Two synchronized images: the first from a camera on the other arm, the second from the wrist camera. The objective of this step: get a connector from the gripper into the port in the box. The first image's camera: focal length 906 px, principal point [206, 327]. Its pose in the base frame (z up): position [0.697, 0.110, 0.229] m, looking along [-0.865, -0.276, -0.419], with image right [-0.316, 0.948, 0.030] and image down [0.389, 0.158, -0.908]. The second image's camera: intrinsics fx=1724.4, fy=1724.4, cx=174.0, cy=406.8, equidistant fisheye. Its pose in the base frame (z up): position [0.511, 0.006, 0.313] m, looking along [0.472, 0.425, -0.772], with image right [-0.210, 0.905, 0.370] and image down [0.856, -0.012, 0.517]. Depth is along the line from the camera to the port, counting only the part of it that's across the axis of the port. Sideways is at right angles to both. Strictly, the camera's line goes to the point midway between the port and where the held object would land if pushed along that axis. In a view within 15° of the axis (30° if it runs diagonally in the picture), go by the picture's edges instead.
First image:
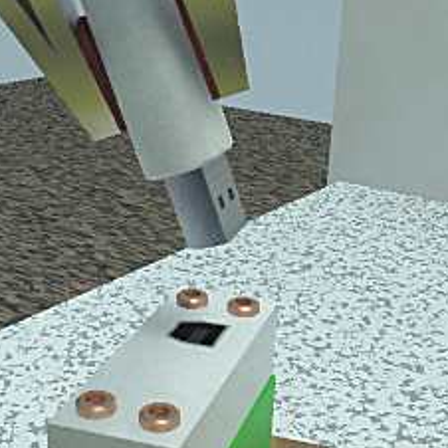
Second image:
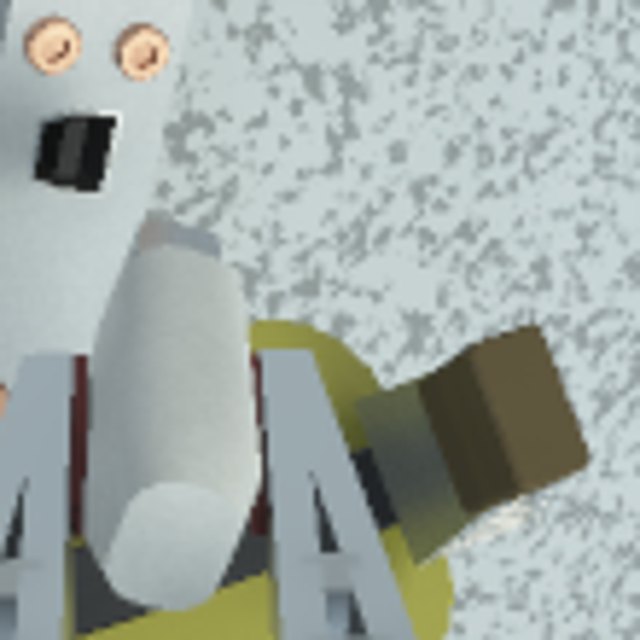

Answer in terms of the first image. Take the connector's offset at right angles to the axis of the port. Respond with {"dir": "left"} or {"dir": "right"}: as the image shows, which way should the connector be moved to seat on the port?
{"dir": "left"}
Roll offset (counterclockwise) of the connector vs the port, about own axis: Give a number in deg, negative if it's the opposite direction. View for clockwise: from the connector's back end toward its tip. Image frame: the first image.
-7
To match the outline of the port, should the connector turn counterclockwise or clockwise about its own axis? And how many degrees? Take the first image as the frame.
7 deg counterclockwise
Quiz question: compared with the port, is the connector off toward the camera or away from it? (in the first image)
Toward it
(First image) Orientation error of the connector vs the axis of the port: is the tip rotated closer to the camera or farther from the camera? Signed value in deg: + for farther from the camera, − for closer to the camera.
-4
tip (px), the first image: [217, 238]
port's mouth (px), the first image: [197, 332]
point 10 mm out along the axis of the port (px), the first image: [198, 274]
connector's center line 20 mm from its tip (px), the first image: [172, 108]
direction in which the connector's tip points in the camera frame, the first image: [0.32, 0.89, 0.33]
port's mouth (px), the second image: [73, 152]
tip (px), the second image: [166, 259]
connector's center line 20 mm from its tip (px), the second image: [169, 367]
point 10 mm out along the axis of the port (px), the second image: [108, 194]
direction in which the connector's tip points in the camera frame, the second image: [-0.01, -0.52, 0.85]
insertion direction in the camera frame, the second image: [-0.37, -0.52, 0.77]
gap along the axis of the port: 17.5 mm
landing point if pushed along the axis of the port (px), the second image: [102, 181]
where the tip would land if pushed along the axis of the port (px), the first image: [213, 343]
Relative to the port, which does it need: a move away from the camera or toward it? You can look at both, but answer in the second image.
toward
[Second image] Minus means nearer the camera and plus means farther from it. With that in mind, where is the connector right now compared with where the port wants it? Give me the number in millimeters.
+4.8 mm
